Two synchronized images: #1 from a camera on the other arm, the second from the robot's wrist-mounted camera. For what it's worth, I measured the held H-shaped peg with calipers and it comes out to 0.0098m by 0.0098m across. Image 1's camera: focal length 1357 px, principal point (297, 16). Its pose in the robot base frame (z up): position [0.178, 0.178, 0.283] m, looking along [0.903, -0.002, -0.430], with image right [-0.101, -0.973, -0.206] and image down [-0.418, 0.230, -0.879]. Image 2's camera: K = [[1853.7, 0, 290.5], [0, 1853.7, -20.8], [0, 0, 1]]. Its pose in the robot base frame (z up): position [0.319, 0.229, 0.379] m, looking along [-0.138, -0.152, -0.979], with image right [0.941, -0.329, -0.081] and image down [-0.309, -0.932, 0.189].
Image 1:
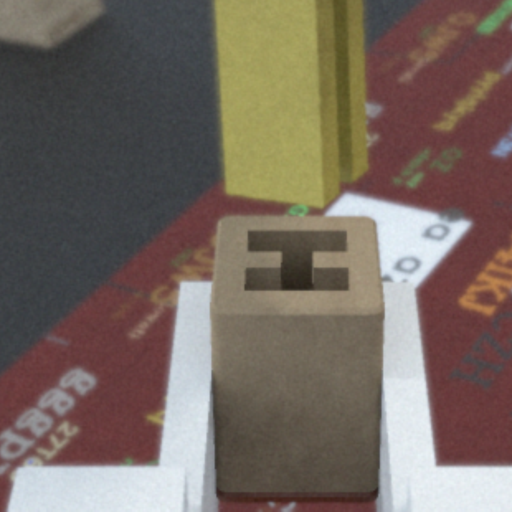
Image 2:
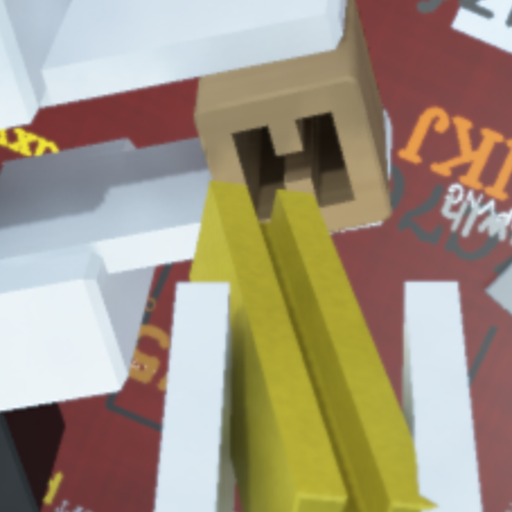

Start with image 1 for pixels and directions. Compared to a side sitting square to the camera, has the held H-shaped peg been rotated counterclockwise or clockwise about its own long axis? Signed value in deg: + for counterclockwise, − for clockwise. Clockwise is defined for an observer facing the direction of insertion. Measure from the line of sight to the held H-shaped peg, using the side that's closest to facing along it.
-27
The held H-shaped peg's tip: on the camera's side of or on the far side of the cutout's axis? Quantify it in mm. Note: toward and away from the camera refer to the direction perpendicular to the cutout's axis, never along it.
camera's side, 4 mm
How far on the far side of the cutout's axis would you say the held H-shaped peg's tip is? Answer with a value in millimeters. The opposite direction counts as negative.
-4
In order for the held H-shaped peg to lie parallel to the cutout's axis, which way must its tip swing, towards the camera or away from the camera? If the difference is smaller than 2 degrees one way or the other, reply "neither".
away
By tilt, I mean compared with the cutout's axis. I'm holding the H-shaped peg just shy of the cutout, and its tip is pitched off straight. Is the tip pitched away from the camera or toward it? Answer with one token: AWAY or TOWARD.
TOWARD
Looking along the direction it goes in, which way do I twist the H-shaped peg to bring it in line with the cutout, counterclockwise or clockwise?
Twist it 26° counterclockwise.
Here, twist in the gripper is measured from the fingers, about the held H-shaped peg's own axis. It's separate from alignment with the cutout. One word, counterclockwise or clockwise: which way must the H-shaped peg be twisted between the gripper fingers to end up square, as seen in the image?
counterclockwise
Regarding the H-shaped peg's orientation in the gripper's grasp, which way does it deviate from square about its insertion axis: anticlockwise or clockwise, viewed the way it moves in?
Clockwise
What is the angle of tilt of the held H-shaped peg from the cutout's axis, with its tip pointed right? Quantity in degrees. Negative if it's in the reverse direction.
2
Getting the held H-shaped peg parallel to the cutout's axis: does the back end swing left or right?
right
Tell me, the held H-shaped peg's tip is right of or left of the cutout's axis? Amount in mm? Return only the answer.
0 mm
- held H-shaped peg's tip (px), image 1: (298, 183)
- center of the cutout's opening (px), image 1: (297, 259)
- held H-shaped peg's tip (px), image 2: (250, 234)
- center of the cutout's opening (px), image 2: (293, 167)
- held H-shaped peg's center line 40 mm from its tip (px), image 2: (323, 468)
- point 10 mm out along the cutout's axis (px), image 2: (292, 217)
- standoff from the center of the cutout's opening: 11 mm
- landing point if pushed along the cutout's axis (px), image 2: (254, 176)
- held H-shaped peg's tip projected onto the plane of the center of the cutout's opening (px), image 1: (298, 283)
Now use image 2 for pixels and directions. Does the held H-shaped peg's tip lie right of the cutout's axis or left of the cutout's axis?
left
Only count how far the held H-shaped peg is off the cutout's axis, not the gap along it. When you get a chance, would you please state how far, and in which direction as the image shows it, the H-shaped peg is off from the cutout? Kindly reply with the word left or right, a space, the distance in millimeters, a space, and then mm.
left 4 mm
